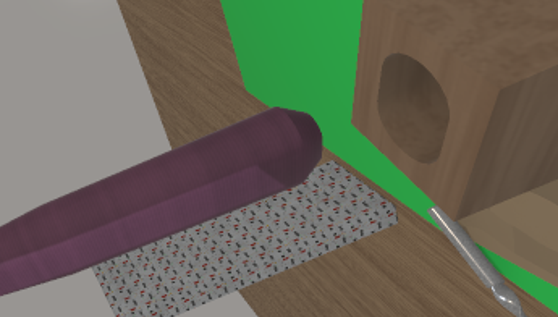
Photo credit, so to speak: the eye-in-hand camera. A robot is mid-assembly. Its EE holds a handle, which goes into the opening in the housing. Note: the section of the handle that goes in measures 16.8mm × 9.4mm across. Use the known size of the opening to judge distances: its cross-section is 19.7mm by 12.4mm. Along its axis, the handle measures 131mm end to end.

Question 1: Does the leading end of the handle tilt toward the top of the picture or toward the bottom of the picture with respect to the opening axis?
Down
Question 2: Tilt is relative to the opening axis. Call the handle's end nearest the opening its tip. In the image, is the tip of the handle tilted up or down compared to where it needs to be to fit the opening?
down
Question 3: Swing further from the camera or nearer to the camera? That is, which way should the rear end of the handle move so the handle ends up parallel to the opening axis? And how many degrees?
1° nearer
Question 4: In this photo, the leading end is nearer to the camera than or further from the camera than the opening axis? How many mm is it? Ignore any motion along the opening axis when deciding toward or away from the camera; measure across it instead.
13.2 mm further
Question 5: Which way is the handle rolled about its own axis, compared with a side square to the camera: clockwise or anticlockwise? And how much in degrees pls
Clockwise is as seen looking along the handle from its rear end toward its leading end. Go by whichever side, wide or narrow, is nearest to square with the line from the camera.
33° anticlockwise
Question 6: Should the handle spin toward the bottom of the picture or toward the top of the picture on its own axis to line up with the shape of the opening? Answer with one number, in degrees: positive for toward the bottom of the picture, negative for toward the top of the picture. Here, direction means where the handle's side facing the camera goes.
0
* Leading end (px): (312, 136)
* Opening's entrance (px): (410, 110)
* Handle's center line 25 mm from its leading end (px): (165, 195)
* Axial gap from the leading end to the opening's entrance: 8.3 mm
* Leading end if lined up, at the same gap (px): (352, 135)
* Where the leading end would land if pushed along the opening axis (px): (361, 113)
